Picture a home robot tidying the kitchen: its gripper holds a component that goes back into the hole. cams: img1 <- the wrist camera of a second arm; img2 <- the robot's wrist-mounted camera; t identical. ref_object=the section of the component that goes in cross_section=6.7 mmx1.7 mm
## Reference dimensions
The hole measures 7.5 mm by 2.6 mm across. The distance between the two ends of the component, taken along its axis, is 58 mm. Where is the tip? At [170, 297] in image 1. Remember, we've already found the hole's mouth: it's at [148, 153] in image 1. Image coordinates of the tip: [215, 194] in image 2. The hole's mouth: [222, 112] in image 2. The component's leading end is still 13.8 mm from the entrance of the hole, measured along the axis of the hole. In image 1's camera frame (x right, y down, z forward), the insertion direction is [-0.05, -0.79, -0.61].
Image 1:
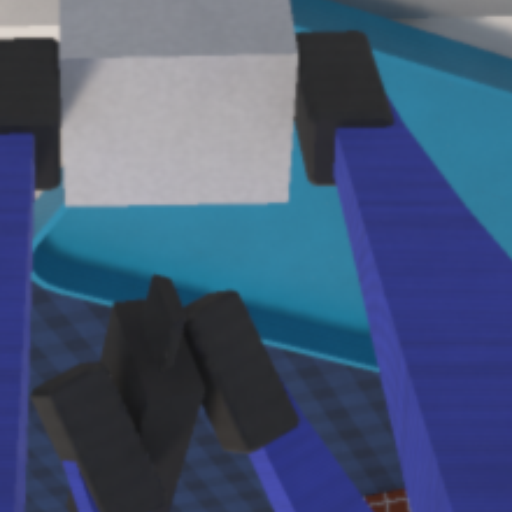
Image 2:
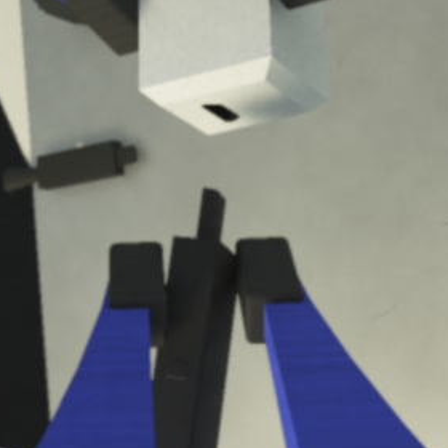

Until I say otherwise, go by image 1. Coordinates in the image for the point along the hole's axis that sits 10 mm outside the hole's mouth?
[148, 227]
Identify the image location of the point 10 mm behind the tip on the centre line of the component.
[153, 364]
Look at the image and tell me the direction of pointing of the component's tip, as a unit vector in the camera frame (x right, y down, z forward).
[0.12, -0.79, -0.60]
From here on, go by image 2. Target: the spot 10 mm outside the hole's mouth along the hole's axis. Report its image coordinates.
[223, 181]
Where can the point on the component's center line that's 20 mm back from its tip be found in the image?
[194, 348]
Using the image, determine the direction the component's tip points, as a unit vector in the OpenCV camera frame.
[0.15, -0.95, 0.26]
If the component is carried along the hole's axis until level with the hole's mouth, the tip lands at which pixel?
[213, 95]
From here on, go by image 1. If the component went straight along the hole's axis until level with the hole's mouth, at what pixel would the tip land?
[172, 196]
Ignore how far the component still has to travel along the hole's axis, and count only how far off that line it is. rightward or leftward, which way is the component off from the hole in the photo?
rightward
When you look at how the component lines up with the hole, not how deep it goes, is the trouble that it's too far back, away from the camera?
No
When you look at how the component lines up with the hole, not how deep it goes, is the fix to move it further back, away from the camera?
Yes
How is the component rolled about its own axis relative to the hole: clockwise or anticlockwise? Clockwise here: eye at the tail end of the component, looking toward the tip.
clockwise
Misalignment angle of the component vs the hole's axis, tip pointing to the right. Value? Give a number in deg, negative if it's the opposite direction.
10
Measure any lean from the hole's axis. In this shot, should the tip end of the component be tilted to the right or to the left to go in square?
It should be tilted to the left.
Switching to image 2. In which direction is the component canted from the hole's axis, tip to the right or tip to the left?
right
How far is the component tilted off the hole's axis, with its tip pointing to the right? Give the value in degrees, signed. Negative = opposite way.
9
